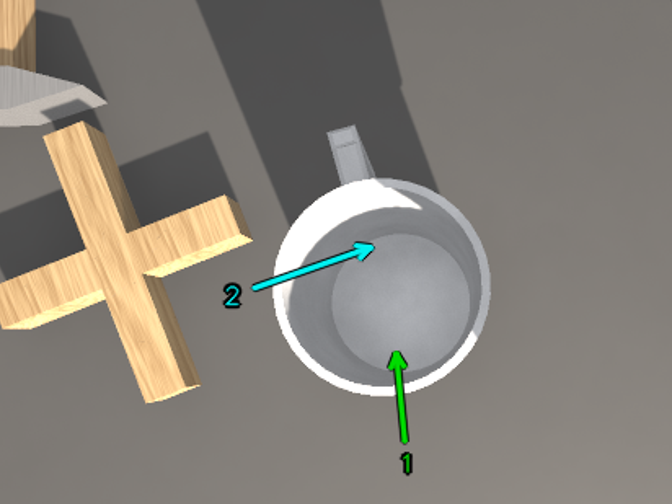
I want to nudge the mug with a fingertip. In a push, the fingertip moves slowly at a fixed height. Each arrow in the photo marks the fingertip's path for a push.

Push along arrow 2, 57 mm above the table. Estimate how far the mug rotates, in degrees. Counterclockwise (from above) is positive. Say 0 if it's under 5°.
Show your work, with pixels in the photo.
The push goes from (254, 287) to (370, 247).
In the photo, it goes mostly right.
The center of mass is at (391, 285).
The push's line passes above the center of mass.
Pushing right, above the center of mass, turns it clockwise.
Answer: -35
